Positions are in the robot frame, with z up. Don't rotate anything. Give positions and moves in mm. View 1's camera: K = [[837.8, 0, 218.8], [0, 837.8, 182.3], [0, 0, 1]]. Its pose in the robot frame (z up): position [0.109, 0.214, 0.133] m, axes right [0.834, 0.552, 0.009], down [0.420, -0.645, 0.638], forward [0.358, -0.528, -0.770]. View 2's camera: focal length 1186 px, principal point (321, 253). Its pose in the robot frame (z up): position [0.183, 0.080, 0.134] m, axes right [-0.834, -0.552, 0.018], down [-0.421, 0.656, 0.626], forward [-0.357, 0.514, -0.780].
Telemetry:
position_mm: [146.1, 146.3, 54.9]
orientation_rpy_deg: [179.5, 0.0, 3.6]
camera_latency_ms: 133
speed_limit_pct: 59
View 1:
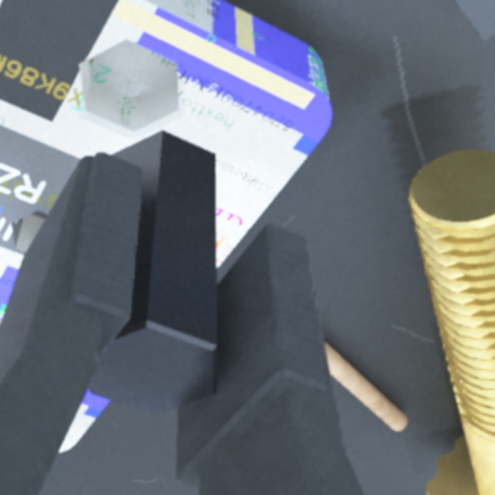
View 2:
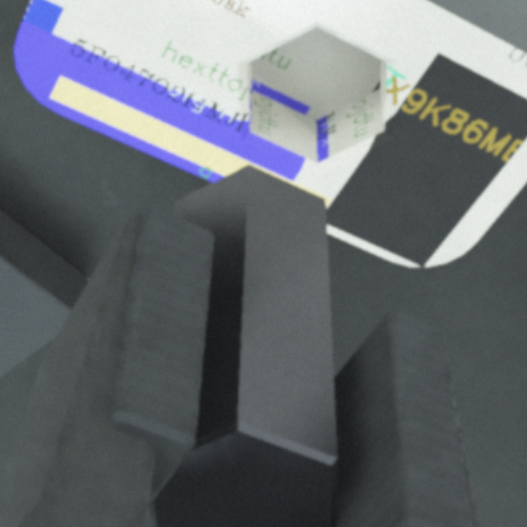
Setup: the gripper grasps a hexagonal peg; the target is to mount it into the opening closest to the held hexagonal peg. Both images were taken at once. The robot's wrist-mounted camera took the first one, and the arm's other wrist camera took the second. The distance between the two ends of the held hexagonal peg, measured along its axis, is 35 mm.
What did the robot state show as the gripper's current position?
[146.1, 146.3, 54.9]
